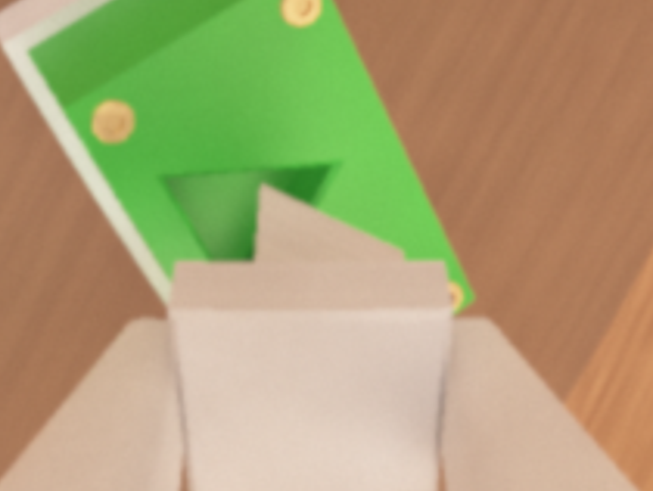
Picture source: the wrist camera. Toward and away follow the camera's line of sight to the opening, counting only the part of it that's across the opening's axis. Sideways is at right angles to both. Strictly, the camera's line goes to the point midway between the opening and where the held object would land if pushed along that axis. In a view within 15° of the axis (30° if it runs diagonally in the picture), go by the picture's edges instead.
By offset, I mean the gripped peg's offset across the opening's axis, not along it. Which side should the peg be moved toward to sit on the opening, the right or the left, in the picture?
left
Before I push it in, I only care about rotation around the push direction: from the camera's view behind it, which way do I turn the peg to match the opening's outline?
Counterclockwise
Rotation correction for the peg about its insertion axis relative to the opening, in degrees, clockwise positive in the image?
-24
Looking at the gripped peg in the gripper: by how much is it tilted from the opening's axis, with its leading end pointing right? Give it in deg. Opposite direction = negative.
+25
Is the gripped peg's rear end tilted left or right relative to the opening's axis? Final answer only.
Left
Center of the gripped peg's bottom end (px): [309, 251]
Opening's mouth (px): [251, 222]
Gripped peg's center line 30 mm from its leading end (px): [311, 382]
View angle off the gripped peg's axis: 35°
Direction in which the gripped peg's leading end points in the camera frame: [-0.06, -0.37, 0.93]
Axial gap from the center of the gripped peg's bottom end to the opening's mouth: 0.0160 m
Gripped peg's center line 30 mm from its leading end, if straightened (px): [403, 338]
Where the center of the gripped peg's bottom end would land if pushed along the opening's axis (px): [271, 215]
